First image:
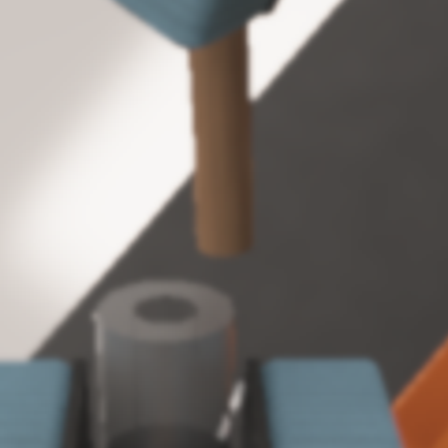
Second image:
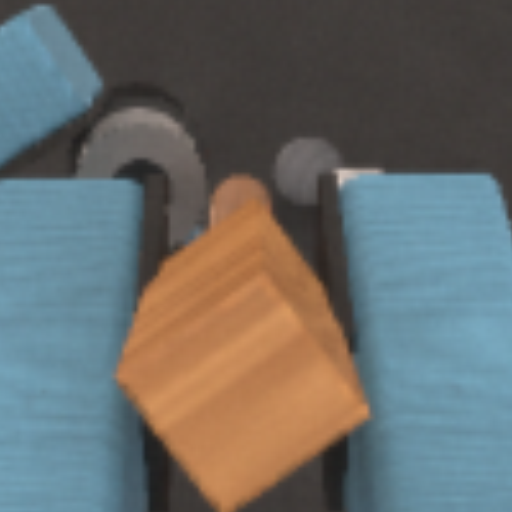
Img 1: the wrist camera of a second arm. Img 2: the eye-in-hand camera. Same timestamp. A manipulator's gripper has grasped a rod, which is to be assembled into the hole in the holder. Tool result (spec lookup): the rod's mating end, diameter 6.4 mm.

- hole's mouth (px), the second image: (141, 189)
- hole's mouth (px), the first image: (165, 309)
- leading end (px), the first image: (225, 243)
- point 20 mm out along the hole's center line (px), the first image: (163, 117)
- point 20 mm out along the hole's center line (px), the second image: (145, 221)
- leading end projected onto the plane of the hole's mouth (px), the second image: (237, 199)
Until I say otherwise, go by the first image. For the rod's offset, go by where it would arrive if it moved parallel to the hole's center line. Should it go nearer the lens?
Yes
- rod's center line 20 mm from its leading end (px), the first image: (219, 59)
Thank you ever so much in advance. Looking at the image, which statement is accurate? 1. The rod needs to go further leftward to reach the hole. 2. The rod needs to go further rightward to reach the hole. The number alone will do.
1
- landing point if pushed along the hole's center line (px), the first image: (224, 277)
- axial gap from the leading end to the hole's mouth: 4 mm
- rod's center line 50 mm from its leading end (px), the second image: (242, 311)
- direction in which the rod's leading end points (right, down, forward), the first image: [0.07, 0.81, 0.58]
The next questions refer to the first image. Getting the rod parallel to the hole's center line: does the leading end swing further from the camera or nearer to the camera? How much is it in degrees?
nearer, 4 degrees
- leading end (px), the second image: (241, 204)
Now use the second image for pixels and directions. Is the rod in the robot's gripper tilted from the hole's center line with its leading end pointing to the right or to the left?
right
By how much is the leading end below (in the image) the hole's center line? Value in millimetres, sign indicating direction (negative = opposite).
1
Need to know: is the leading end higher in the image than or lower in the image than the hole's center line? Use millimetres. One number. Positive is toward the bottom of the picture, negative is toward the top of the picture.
1
